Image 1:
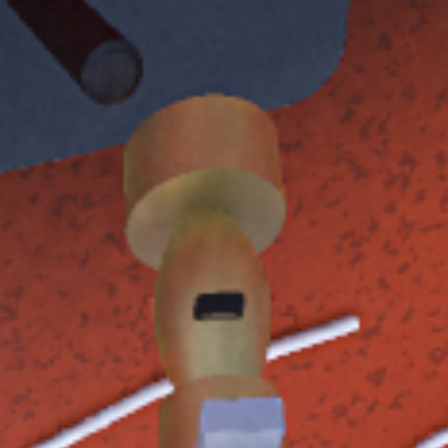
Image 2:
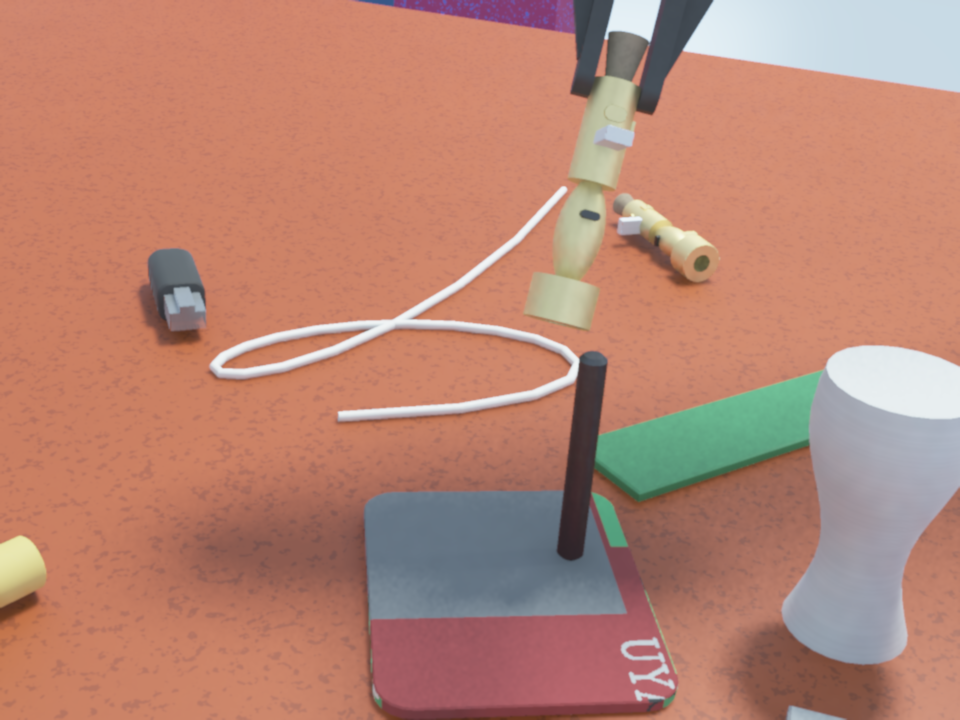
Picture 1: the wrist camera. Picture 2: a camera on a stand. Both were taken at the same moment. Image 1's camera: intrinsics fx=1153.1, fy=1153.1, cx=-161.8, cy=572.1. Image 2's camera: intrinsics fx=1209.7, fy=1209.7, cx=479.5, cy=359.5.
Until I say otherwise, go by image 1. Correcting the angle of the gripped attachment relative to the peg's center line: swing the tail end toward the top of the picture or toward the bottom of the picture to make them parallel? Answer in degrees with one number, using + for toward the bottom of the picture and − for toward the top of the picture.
-26
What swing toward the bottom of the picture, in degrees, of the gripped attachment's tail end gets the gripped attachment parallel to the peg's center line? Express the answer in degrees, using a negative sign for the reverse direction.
-26
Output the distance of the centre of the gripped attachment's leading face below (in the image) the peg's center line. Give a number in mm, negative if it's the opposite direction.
7
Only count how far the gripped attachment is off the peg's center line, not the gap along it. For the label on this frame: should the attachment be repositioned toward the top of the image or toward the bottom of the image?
Top
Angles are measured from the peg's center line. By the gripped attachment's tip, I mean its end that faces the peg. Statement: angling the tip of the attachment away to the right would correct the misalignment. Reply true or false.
false
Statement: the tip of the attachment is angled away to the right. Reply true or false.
true
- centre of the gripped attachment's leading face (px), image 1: (198, 151)
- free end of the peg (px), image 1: (115, 75)
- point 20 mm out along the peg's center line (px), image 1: (174, 136)
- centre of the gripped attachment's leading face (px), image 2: (556, 323)
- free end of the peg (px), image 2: (594, 355)
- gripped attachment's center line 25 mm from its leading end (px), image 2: (582, 218)
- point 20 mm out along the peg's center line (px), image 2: (603, 273)
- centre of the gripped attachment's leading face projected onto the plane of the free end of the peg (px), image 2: (554, 337)
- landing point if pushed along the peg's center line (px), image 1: (187, 140)
